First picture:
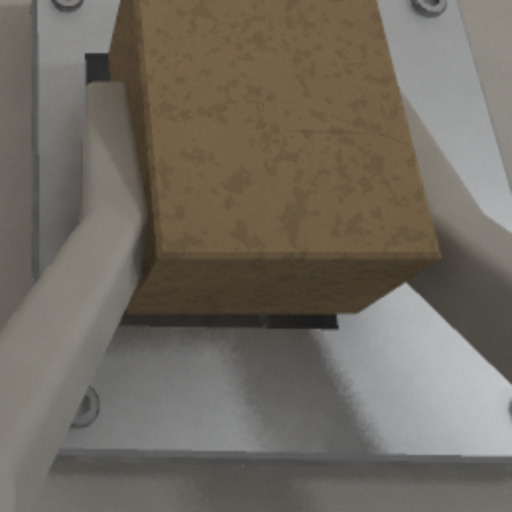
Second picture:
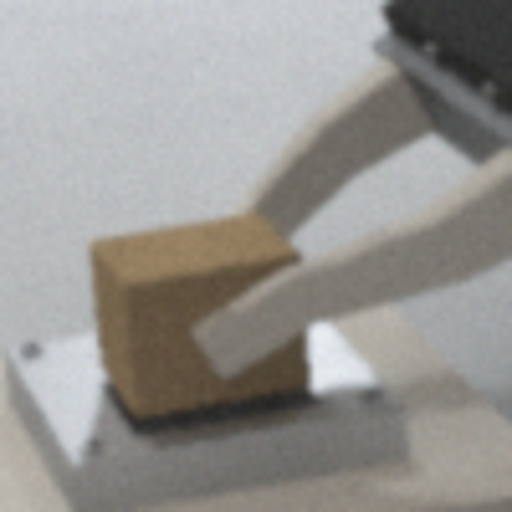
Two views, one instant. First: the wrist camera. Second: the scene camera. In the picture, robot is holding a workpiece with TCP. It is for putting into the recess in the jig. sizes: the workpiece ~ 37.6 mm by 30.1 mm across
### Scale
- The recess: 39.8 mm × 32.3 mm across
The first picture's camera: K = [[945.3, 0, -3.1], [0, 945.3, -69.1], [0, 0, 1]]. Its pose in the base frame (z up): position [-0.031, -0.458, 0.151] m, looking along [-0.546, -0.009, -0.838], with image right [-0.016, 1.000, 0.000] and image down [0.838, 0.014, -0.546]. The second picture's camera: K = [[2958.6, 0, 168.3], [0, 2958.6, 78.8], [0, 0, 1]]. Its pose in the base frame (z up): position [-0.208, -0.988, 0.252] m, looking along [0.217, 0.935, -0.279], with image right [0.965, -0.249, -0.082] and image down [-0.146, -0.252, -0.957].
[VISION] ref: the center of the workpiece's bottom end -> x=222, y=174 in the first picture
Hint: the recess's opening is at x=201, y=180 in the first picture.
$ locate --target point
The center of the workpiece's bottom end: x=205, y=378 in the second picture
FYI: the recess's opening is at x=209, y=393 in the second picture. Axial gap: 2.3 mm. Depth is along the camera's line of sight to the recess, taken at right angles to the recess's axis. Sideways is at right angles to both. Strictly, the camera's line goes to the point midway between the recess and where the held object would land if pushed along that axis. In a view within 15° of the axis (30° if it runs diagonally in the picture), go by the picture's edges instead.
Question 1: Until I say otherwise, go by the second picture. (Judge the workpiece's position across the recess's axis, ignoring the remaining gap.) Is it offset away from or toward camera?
Away
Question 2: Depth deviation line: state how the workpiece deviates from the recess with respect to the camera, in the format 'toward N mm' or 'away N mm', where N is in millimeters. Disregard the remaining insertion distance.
away 2.4 mm
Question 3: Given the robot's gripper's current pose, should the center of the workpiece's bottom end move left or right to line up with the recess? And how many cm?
Right, 0.06 cm
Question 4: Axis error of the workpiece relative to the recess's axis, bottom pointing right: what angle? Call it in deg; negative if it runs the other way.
0
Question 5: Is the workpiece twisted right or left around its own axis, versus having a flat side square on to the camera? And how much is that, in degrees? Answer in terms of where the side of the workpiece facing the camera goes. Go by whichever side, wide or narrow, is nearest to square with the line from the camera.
Right, 14°
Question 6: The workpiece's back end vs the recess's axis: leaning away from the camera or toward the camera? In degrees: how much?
0°
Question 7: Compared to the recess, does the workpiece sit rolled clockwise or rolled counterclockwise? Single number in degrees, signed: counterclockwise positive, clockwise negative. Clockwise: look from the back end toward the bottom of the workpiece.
1
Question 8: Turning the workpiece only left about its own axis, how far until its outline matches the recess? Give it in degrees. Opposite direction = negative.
1
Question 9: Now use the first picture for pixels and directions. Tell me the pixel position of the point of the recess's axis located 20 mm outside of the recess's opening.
x=230, y=128
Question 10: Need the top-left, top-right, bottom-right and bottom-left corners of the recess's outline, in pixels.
x=84, y=53, x=292, y=56, x=338, y=329, x=95, y=325
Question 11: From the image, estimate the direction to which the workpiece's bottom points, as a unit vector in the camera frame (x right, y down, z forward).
[0.00, 0.55, 0.84]
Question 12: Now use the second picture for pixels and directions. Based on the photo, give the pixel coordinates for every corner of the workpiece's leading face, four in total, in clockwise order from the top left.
x=104, y=370, x=267, y=340, x=309, y=387, x=138, y=418
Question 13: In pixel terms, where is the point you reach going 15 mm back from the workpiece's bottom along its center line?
x=199, y=311
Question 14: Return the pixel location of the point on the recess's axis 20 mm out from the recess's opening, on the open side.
x=201, y=303
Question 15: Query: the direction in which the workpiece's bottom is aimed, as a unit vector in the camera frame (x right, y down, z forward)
[0.08, 0.96, 0.28]
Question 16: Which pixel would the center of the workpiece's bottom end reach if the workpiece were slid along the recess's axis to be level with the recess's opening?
x=206, y=388
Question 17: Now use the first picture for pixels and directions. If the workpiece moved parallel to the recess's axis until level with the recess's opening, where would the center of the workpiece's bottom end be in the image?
x=219, y=180
